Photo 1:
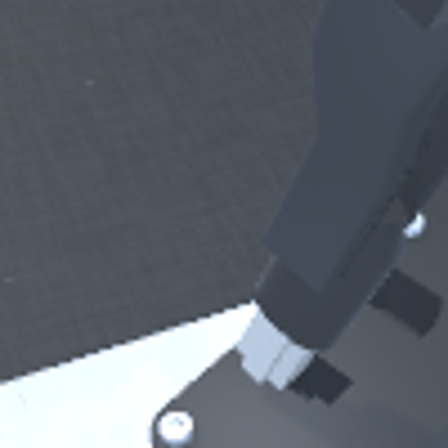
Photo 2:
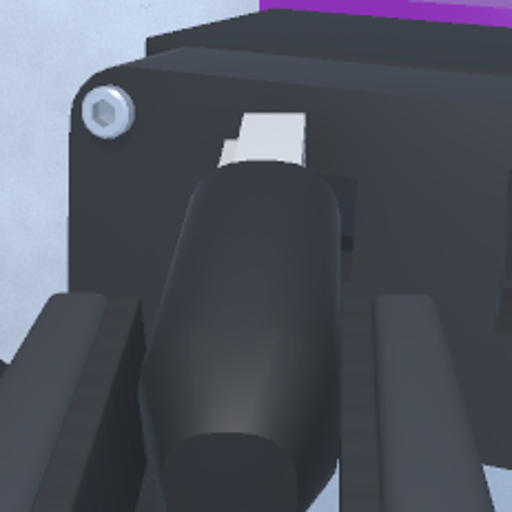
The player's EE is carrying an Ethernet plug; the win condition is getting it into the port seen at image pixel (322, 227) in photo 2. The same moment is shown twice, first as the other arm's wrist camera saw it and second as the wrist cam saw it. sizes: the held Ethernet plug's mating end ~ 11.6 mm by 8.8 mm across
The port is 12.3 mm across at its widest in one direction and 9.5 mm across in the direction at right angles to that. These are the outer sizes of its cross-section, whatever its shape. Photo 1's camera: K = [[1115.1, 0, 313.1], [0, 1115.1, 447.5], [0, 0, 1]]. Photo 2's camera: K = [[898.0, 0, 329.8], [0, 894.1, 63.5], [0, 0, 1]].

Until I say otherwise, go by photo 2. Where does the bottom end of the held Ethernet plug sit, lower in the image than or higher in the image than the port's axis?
Higher

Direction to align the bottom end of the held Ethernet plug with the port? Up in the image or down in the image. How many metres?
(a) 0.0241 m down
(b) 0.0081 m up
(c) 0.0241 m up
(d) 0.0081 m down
d

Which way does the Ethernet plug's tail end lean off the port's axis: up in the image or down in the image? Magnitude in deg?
15° down

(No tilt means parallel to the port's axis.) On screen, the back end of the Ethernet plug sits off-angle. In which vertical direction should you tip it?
Up

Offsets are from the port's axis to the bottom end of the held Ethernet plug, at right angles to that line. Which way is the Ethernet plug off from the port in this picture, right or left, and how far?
Left, 4.7 mm

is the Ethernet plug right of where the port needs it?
no

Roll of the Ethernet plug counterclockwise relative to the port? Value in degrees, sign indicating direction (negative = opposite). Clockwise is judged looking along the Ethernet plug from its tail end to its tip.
+1

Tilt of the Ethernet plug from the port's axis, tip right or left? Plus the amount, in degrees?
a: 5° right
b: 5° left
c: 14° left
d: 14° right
c

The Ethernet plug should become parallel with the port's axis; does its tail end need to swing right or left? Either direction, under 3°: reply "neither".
Left
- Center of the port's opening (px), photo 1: (316,375)
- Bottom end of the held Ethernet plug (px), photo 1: (267,361)
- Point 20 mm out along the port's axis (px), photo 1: (323,307)
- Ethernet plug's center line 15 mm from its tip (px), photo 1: (299,312)
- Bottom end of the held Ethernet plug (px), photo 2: (276,159)
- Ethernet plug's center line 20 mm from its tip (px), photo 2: (261,267)
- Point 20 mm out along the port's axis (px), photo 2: (265,294)
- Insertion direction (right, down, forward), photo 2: [0.26, -0.13, 0.96]
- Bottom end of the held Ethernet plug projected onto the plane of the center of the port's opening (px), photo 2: (282,154)
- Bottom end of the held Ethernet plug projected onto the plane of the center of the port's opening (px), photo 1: (267,368)

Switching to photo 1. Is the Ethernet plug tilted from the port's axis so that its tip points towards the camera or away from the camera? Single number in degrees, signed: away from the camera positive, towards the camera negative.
-3

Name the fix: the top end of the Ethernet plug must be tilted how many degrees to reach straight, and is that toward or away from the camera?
3 degrees toward the camera
